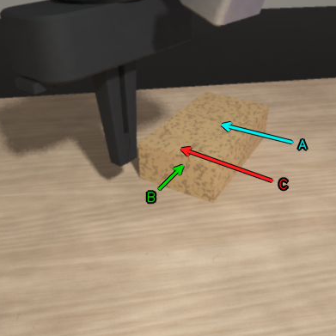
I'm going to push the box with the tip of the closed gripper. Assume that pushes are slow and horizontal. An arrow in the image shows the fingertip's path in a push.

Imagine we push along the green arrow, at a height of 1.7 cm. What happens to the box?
It slides along with almost no turn.
